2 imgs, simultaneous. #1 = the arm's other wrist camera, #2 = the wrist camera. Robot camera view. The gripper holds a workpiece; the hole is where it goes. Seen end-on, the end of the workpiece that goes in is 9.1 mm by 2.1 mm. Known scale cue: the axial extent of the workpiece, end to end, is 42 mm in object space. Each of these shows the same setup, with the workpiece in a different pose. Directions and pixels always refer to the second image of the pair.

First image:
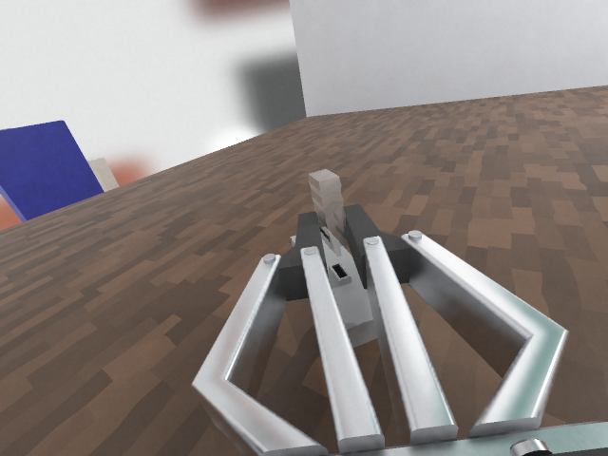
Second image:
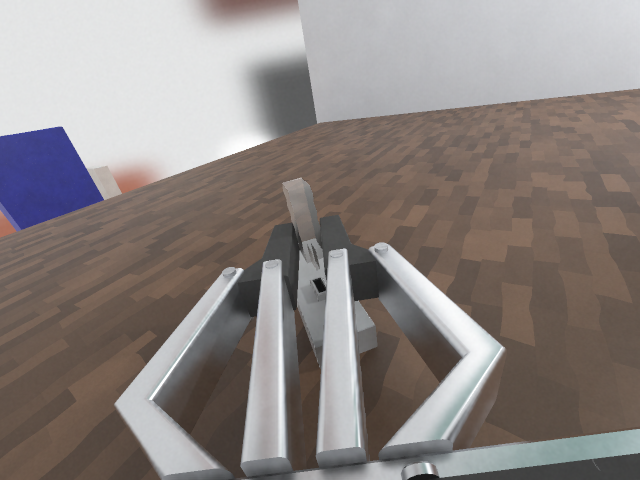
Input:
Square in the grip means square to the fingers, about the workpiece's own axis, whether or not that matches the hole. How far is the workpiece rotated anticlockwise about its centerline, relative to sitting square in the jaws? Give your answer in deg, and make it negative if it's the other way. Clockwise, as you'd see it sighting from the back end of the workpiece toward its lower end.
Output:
15.0

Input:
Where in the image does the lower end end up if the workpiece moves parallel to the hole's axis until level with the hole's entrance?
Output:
(319, 281)

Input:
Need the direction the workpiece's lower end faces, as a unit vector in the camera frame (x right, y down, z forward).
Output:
[0.20, 0.86, 0.46]

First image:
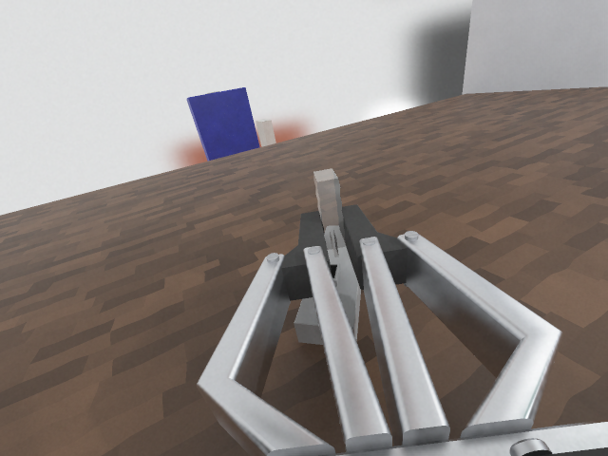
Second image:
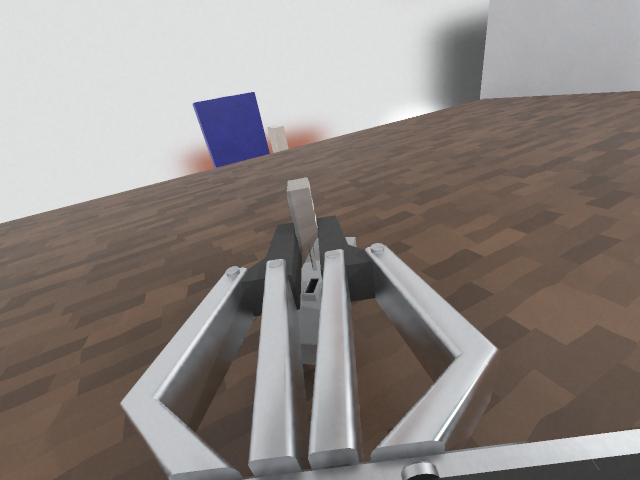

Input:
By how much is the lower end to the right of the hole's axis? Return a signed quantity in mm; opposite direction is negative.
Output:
3.4

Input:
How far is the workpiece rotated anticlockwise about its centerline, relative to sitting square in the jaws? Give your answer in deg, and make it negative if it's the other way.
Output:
1.9

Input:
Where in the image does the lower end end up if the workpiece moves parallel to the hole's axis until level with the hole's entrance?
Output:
(318, 281)

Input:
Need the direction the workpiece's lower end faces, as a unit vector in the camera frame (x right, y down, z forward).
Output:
[0.16, 0.86, 0.48]
